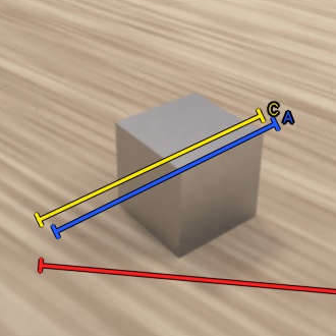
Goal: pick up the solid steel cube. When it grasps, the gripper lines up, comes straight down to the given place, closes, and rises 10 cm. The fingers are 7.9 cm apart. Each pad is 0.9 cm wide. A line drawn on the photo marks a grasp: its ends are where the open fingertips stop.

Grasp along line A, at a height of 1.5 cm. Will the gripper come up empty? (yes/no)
no
